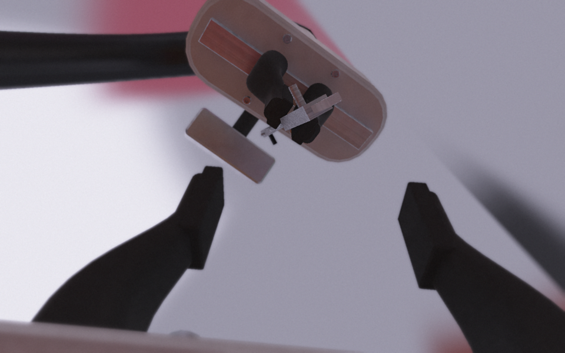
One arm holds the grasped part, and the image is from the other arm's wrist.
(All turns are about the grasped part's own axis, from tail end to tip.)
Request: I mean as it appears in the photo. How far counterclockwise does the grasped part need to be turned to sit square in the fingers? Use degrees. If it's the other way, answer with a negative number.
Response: 30.4
